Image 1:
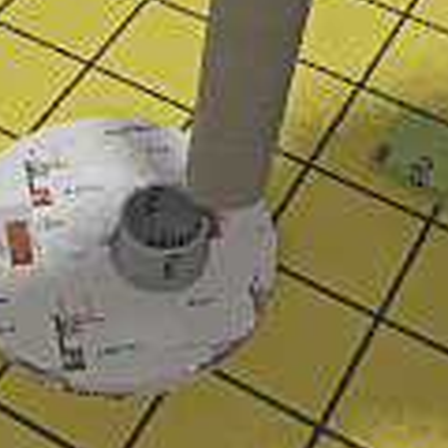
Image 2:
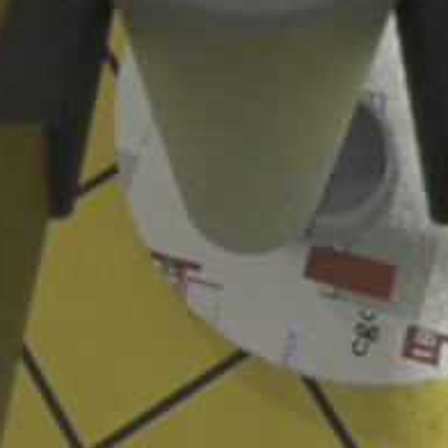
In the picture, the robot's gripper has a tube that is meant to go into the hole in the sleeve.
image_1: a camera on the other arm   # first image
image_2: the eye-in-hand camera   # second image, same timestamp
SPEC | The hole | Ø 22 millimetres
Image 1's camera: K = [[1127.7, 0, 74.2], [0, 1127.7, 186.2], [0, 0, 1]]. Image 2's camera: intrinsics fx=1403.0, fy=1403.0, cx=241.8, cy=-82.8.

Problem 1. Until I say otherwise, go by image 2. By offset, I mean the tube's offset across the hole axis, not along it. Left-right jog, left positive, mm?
-12.6 mm

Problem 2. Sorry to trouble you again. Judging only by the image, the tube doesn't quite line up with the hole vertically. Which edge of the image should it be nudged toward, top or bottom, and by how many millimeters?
Top, 9.2 mm
